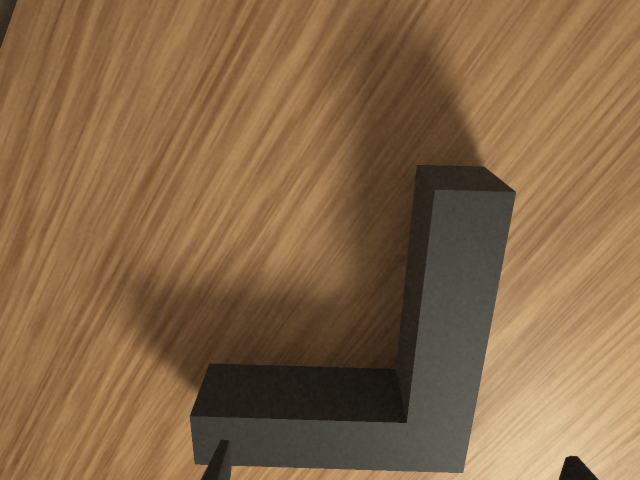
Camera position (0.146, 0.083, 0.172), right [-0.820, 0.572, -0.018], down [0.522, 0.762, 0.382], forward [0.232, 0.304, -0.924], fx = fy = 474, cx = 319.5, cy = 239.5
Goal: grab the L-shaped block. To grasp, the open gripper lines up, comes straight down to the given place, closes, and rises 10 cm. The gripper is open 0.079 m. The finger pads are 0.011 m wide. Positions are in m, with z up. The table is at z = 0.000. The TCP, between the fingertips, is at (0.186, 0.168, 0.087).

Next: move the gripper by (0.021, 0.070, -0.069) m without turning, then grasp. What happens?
A finger hits the L-shaped block on the way in.

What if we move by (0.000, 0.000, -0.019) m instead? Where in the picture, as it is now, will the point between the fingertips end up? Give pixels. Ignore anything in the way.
(386, 406)

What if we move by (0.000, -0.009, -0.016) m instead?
(370, 392)

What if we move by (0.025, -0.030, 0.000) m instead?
(235, 429)

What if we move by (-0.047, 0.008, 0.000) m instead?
(597, 397)

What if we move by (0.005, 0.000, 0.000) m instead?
(378, 471)

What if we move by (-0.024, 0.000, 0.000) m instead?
(486, 419)
